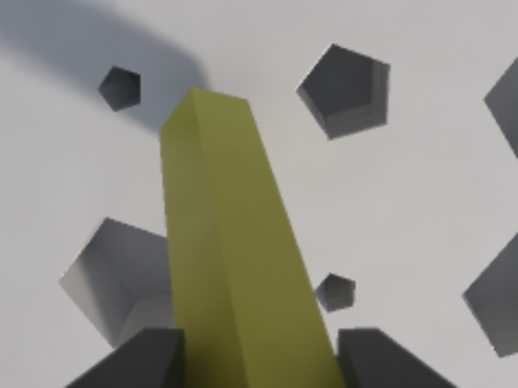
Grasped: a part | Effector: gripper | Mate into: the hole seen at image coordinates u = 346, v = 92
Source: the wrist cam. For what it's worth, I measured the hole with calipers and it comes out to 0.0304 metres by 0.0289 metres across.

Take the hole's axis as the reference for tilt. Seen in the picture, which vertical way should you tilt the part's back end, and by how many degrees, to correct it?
Up, 16.6°
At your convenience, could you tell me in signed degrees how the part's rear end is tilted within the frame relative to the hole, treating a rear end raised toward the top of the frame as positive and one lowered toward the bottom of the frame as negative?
-16.6°
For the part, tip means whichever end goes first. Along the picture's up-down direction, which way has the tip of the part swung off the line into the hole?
Upward
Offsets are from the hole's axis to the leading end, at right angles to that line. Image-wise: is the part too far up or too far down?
Too far down
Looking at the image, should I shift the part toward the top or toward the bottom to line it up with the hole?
Shift it toward the top of the image.
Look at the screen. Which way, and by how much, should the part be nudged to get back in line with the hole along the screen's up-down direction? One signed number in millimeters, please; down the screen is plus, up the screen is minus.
-9.2 mm
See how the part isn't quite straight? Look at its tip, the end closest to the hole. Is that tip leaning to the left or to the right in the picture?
Left
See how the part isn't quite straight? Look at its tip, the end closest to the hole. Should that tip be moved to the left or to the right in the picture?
Right
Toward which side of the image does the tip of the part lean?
Left
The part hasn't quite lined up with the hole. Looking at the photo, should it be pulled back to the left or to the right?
It should be pulled back to the right.
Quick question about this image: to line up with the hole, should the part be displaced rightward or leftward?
It should be displaced rightward.
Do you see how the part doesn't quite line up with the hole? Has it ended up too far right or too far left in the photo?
It's ended up too far left.
